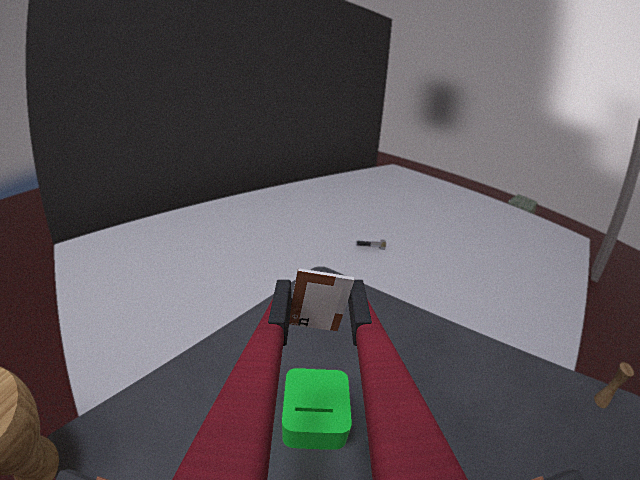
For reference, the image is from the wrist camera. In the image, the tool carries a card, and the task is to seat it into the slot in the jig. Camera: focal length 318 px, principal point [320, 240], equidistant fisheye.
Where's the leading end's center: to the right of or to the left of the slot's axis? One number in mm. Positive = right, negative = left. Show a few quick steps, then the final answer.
Leading end at [312, 326], slot at [314, 409]
Gap along the axis ≈ 80.1 mm
Pushed straight in, it lands at [305, 413]
Its miss has a component of 8.3 px left
Scale that way ≈ 1.54 px/mm
Offset = 8.3 / 1.54 = 5.4 mm
Final answer: -5.4

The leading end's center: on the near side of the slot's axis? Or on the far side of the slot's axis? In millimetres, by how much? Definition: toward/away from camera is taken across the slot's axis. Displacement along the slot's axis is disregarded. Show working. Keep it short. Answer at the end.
Leading end at [312, 326], slot at [314, 409]
Gap along the axis ≈ 80.1 mm
Pushed straight in, it lands at [305, 413]
Its miss has a component of 5.0 px to the near side
Scale that way ≈ 1.25 px/mm
Offset = 5.0 / 1.25 = 4.0 mm
Final answer: 4.0 mm to the near side

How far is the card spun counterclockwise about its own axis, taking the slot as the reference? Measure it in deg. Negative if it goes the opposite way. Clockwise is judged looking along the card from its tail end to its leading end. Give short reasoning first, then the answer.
Across its leading end, its midline runs from [287, 322] to [337, 330]
Matched to the slot, that would run from [287, 322] to [337, 330]
So it's rolled about 0°
Final answer: 0

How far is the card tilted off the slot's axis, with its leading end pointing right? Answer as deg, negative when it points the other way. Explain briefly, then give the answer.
Leading end at [312, 326]
30 mm back along its center line: [325, 277]
If it were straight, that would be at [317, 274]
The difference has a component of 8.6 px right
At about 2.39 px/mm, that's 8.6 / 2.39 = 3.6 mm
Its tail end leans asin(3.6 / 30) = 7° that way, so its leading end points left
Final answer: -7

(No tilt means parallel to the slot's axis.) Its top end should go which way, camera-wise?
Away from the camera.

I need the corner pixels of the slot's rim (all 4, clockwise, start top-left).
[295, 406], [333, 408], [333, 411], [295, 410]

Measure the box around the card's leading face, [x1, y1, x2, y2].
[287, 321, 337, 331]

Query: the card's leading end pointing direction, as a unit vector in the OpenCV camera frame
[-0.19, 0.85, 0.50]

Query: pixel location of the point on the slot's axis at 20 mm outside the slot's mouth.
[316, 392]
